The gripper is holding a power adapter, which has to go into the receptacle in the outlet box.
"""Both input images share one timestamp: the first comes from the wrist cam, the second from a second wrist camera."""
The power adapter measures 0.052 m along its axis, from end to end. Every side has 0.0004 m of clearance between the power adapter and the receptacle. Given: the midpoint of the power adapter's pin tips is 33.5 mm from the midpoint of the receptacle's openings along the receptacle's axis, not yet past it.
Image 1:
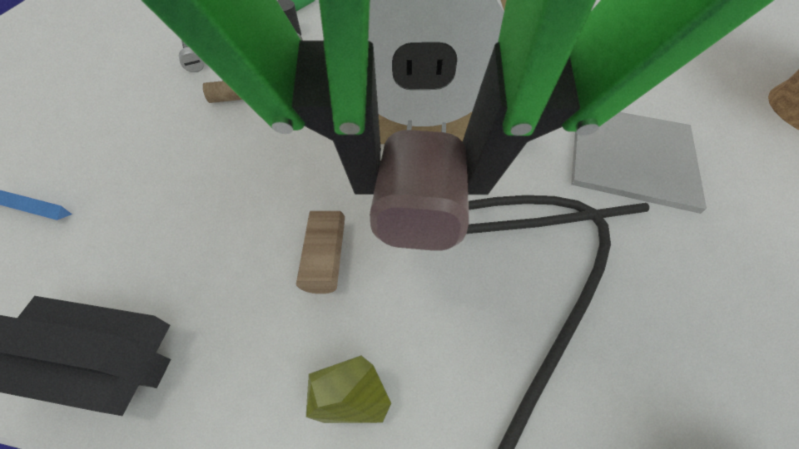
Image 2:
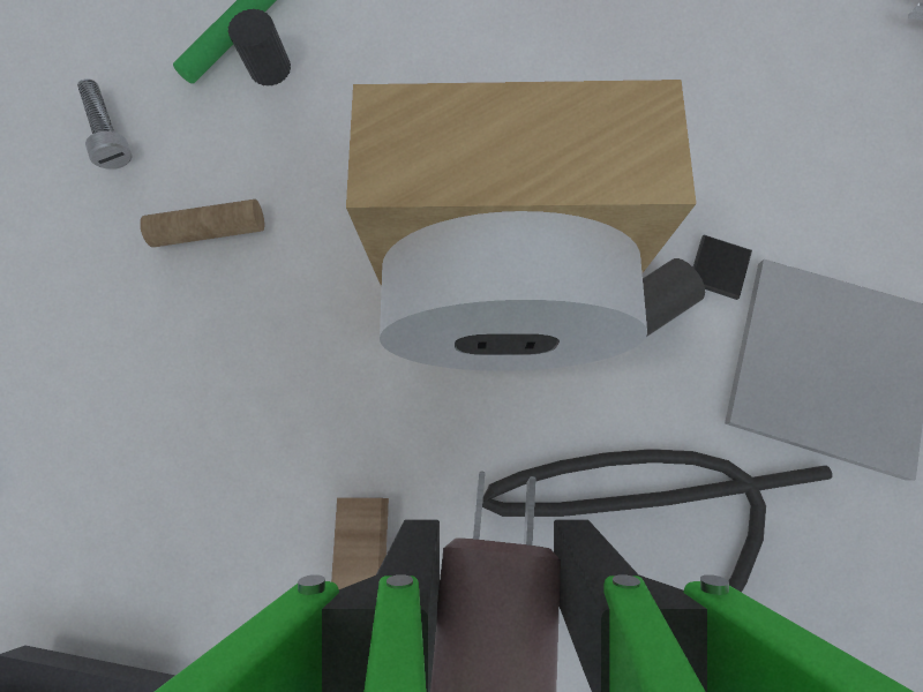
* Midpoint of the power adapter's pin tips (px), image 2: (506, 475)
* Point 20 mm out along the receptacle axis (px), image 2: (507, 421)
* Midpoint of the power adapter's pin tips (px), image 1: (426, 128)
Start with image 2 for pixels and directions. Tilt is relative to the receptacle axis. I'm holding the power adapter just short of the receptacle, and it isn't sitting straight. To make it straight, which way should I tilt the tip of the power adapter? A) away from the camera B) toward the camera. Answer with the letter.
B
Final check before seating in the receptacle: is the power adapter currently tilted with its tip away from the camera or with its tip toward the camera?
It is tilted with its tip 9° away from the camera.
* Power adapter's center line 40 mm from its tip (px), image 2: (493, 653)
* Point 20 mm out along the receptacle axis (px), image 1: (426, 97)
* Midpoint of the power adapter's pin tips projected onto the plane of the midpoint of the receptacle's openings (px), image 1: (422, 75)
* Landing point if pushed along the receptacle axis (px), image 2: (503, 348)
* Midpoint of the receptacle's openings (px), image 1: (424, 67)
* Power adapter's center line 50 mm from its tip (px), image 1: (418, 224)
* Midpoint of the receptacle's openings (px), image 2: (506, 345)
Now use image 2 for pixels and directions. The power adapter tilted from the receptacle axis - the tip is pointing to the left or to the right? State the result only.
Right
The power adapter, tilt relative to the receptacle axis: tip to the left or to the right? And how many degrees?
Right, 5°
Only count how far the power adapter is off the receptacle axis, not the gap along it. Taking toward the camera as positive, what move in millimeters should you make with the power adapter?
3.7 mm
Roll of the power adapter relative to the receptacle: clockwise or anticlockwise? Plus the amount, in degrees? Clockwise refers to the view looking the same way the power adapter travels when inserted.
Clockwise, 1°
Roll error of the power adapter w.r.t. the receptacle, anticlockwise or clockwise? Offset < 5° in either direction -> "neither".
neither
